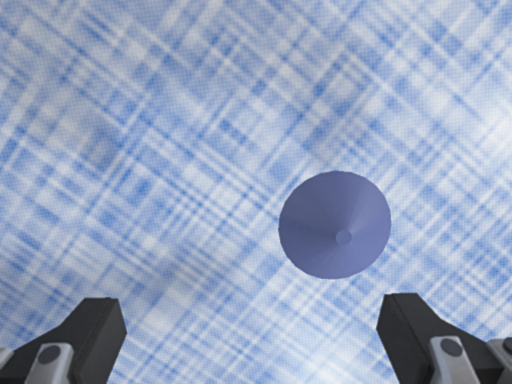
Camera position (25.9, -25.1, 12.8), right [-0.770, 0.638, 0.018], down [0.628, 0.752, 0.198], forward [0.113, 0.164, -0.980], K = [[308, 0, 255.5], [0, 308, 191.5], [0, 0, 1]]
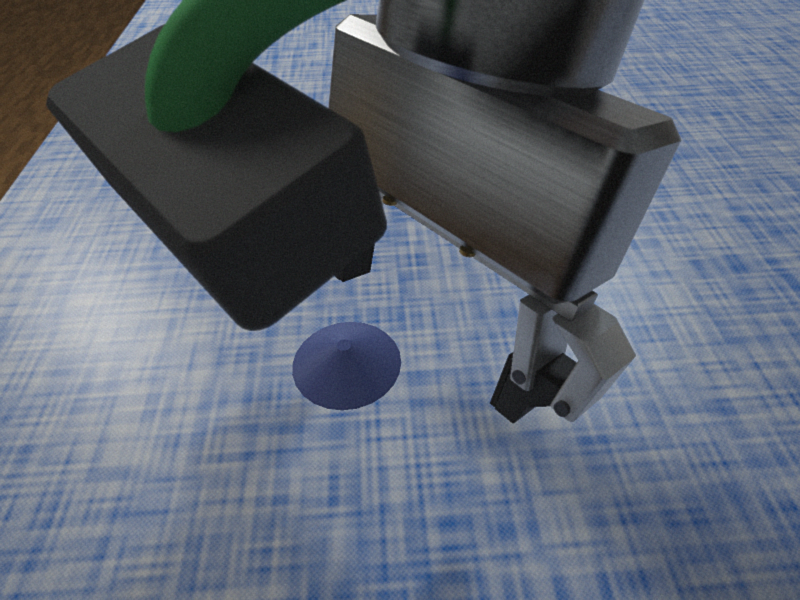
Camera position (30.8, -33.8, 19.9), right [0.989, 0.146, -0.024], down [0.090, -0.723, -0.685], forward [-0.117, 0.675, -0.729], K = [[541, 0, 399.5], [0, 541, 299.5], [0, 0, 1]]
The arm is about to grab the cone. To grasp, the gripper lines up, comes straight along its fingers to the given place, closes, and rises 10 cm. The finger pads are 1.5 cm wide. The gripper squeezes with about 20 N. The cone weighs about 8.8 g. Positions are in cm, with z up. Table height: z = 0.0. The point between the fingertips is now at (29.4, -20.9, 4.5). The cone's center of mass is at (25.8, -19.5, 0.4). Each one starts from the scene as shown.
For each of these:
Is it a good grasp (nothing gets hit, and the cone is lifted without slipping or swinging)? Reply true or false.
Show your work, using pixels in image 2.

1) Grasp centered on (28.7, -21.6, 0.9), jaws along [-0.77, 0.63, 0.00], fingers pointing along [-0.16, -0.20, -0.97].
Open fingertips: (346, 345) and (474, 462)
Their height above the table: 0.9 cm
Way in: a finger hits the cone at (343, 340).
Answer: false

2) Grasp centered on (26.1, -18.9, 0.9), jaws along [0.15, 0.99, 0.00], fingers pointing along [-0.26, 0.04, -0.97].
Open fingertips: (321, 412) and (381, 282)
Their height above the table: 0.9 cm
Way in: clear.
The fingers overlap it by 0.4 cm from their tips.
They meet a corner or a slope.
That's too steep for friction to hold.
Answer: false
